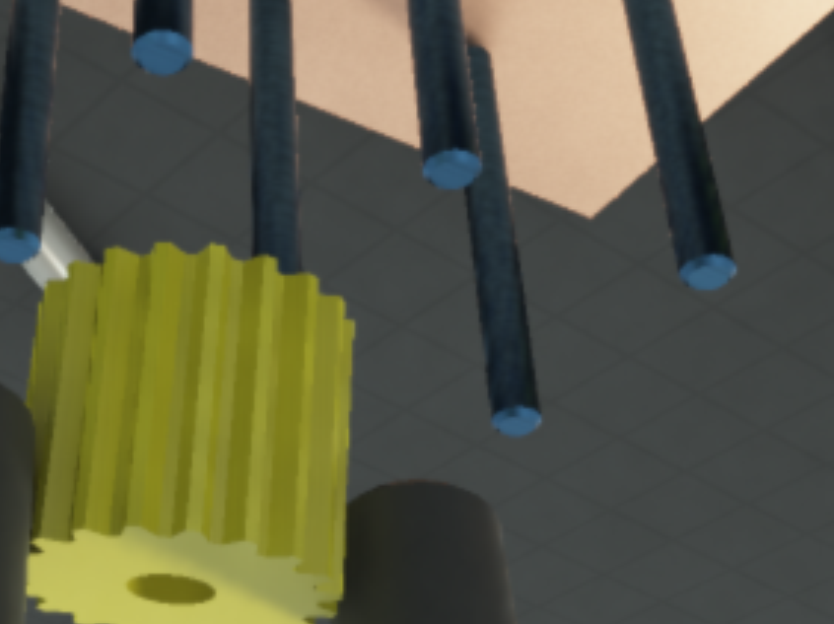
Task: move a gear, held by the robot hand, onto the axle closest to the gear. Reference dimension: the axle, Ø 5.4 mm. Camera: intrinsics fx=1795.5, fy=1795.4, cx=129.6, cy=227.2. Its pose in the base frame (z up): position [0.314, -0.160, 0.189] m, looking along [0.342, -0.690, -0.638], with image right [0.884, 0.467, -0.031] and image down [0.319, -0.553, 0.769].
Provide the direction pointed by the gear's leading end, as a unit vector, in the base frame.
[-0.02, 0.18, -0.98]
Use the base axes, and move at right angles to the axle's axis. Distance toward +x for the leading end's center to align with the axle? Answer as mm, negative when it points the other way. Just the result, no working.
-3.4
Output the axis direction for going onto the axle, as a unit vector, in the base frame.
[0.00, 0.00, -1.00]
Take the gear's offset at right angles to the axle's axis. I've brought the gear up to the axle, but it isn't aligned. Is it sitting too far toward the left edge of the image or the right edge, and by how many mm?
The right edge, 3.1 mm
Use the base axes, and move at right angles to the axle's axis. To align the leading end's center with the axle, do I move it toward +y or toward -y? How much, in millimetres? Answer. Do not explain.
0.2 mm -y
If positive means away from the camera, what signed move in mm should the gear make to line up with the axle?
-1.4 mm
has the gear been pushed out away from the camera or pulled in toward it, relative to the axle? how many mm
pushed out away from the camera, 1.4 mm
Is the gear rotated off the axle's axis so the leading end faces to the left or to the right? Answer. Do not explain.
right
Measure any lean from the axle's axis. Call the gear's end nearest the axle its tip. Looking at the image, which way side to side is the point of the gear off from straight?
Right
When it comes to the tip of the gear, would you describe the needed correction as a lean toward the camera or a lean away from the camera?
Away
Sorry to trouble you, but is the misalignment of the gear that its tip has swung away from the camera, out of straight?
No
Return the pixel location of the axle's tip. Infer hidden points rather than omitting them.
[162, 58]
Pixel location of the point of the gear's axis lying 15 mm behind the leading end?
[178, 501]
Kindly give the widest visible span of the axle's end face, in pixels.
46
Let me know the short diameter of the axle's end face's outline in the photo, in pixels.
32
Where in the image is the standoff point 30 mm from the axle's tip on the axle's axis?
[154, 338]
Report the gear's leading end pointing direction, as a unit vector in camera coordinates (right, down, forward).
[0.10, -0.86, 0.50]
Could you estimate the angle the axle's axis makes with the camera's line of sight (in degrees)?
45.0
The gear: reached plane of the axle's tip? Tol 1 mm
no
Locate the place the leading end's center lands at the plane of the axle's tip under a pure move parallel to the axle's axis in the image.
[197, 71]
